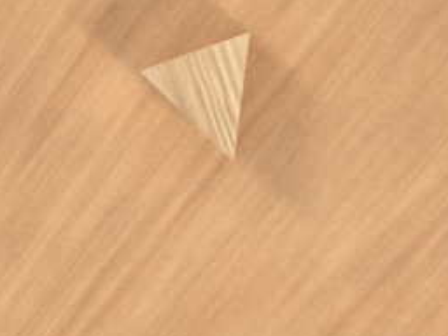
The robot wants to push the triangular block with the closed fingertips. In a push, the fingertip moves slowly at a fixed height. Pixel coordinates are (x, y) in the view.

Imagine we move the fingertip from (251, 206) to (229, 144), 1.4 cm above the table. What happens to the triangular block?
It slides along with almost no turn.
